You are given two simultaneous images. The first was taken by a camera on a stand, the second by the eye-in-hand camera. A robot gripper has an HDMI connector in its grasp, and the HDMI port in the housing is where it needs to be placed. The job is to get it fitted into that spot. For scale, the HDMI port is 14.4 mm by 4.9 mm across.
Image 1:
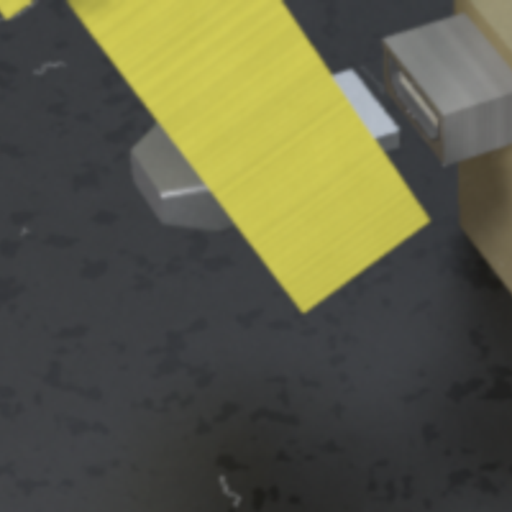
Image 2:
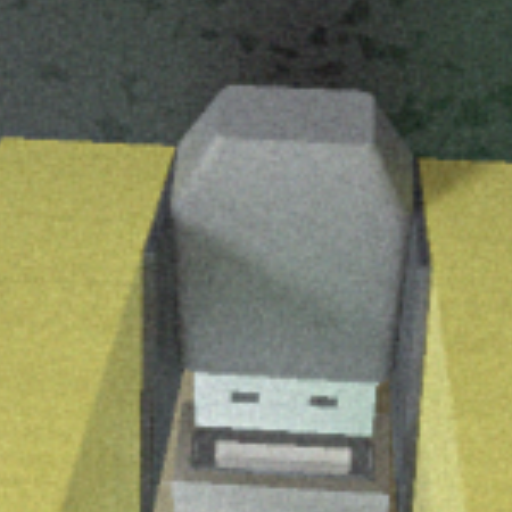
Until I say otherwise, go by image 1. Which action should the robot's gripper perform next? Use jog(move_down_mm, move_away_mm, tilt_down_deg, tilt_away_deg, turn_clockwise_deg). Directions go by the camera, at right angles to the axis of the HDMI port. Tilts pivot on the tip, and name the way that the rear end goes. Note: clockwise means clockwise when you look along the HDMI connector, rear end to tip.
jog(0.1, 0.1, 0, 0, 0)
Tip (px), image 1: (377, 113)
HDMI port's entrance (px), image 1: (413, 102)
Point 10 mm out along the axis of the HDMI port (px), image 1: (343, 124)
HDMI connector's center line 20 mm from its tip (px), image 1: (235, 159)
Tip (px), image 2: (284, 409)
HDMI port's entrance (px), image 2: (283, 446)
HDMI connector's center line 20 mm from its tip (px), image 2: (291, 240)
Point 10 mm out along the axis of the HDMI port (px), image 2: (285, 371)
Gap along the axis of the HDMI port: 5 mm
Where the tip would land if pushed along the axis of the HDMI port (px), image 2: (283, 447)
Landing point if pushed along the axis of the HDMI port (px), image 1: (413, 101)
